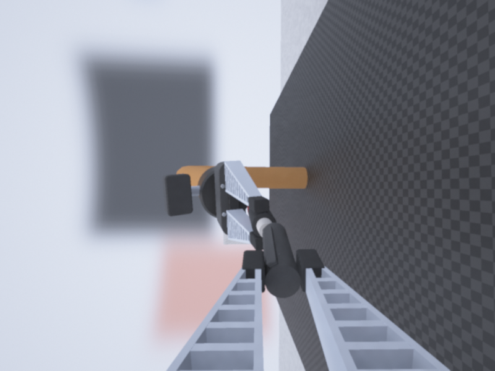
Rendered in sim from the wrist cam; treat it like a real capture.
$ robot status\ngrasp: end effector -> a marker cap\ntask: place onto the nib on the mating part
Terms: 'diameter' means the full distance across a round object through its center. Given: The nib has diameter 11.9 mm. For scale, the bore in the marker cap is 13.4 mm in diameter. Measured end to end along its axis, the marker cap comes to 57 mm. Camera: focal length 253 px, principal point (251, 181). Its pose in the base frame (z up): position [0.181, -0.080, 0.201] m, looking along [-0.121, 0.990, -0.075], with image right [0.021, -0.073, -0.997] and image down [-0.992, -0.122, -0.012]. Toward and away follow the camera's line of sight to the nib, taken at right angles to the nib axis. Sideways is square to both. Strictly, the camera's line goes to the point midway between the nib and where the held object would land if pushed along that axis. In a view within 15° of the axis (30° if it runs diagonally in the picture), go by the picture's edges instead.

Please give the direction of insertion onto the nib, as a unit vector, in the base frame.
[0.00, 1.00, 0.00]

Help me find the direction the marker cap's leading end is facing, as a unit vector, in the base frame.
[0.05, 0.99, -0.10]

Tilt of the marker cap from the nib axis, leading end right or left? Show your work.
Leading end at (274, 233)
50 mm back along its center line: (281, 273)
If it were straight, that would be at (291, 268)
The difference has a component of 11.6 px left
At about 2.13 px/mm, that's 11.6 / 2.13 = 5.4 mm
Its back end leans asin(5.4 / 50) = 6° that way, so its leading end points right
=> right

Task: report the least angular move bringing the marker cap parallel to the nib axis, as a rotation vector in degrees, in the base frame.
[6, 0, 3]

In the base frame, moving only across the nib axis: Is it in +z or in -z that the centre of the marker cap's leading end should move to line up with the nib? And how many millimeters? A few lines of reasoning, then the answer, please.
Move right ≈ -3.9 mm, along [0.43, 0.00, -0.90]
Move away from the camera ≈ -0.7 mm, along [-0.90, 0.00, -0.43]
z: -3.9 × -0.9 + -0.7 × -0.43 = 3.8 mm
=> +z, 3.8 mm

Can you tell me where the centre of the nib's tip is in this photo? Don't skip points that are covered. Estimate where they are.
(268, 234)

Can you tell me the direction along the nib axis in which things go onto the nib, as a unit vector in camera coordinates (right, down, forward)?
[-0.08, -0.12, 0.99]

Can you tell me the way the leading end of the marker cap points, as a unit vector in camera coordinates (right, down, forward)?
[0.02, -0.17, 0.99]

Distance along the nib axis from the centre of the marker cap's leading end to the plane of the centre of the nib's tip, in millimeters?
0.9 mm

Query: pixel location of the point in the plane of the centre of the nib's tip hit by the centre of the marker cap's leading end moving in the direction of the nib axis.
(274, 233)
